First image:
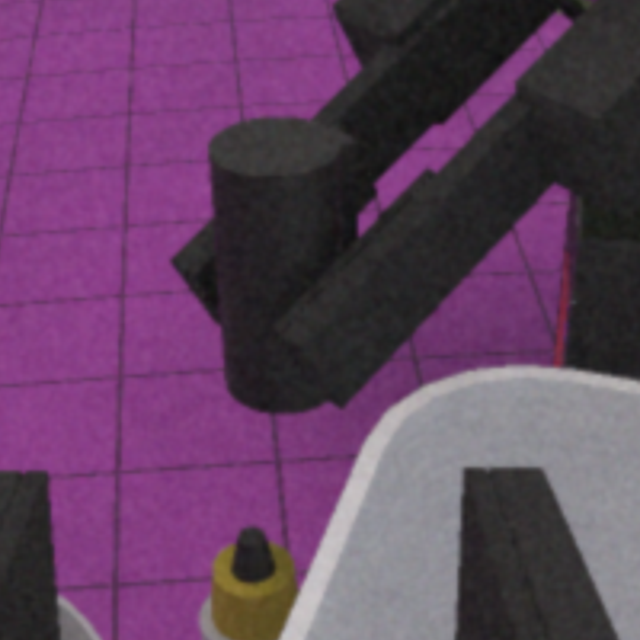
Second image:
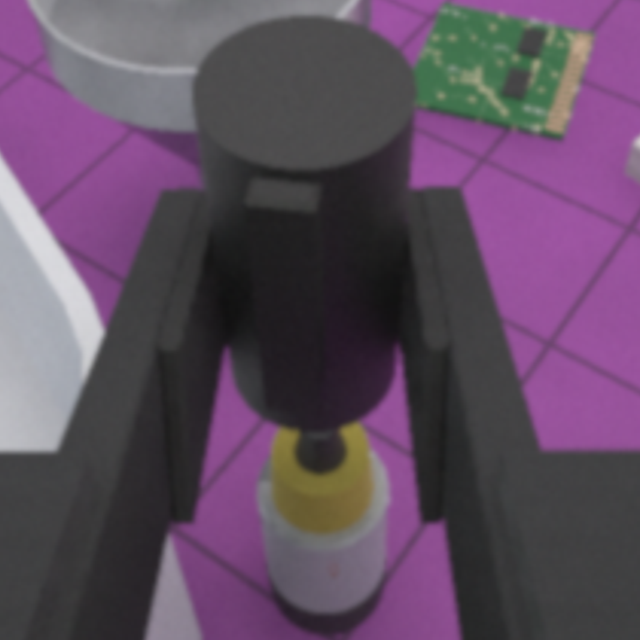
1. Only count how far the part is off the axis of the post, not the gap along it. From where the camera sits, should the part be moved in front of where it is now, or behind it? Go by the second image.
behind
